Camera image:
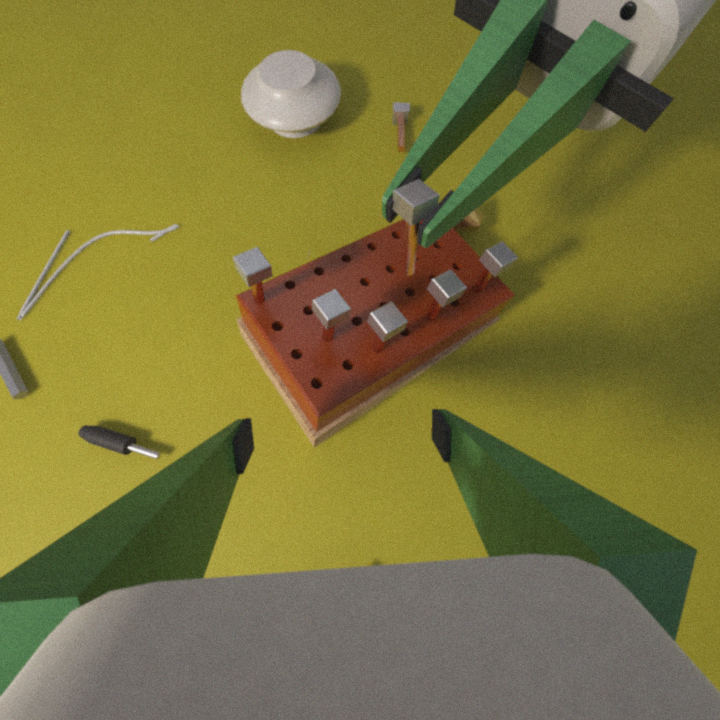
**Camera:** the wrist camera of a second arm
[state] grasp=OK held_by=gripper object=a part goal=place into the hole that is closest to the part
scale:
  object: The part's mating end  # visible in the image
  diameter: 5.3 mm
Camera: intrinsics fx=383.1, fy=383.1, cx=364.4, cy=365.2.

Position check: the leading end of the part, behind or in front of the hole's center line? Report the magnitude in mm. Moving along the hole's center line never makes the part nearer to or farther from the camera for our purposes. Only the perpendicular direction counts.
in front, 2 mm

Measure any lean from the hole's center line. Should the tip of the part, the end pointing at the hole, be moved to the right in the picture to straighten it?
No

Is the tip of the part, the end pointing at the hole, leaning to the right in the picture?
Yes

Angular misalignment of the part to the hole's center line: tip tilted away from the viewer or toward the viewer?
toward

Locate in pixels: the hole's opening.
(384, 306)

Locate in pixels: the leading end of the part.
(408, 271)

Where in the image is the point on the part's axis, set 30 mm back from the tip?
(414, 212)

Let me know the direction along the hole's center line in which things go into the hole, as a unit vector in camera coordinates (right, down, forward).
[-0.15, 0.40, 0.90]

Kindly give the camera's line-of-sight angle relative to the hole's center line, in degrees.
35°

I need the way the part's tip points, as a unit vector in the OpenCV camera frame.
[0.03, 0.52, 0.85]

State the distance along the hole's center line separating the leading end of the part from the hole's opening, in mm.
34 mm

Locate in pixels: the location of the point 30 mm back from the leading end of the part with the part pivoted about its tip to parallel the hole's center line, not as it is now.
(428, 220)

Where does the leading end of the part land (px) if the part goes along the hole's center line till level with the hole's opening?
(392, 312)

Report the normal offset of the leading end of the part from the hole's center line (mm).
5 mm
